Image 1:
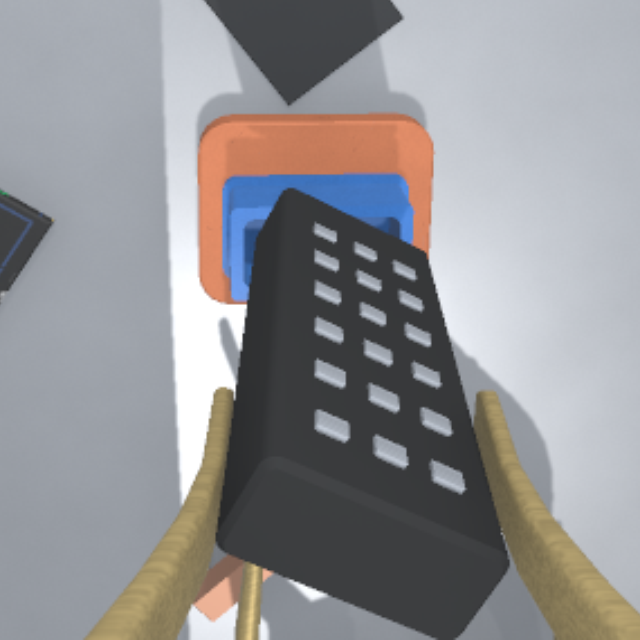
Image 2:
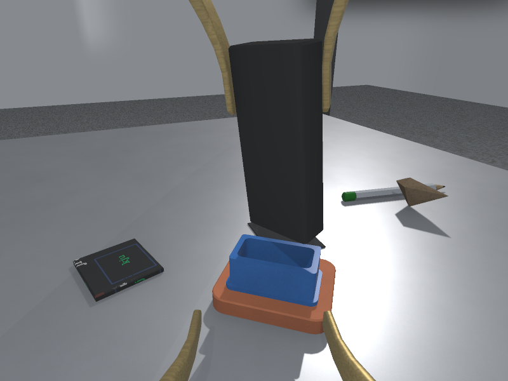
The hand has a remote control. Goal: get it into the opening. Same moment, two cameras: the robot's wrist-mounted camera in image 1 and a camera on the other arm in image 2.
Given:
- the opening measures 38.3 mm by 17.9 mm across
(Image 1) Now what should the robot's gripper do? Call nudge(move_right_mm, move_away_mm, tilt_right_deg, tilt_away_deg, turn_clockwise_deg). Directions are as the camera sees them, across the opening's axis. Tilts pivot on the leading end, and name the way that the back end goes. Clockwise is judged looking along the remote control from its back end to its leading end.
nudge(-4.7, 5.4, 6, -3, -27)
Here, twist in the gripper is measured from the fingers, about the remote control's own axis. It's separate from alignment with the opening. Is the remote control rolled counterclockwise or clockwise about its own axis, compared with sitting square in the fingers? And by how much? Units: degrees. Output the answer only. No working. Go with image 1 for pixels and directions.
27° clockwise
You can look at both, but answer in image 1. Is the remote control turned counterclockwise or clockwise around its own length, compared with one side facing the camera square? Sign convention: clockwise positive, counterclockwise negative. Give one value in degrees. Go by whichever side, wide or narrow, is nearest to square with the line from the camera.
+32
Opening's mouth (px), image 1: (322, 252)
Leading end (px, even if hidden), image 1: (342, 247)
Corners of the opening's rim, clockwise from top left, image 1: (243, 219), (401, 216), (398, 284), (243, 289)
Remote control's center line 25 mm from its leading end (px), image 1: (346, 305)
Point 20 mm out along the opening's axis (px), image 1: (332, 288)
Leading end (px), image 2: (285, 226)
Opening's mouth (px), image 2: (276, 252)
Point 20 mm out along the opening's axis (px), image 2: (277, 218)
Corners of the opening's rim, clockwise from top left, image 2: (246, 237), (315, 248), (310, 269), (235, 255)
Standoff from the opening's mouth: 0.0126 m
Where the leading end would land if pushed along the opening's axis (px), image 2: (284, 246)
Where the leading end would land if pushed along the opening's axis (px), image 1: (335, 227)
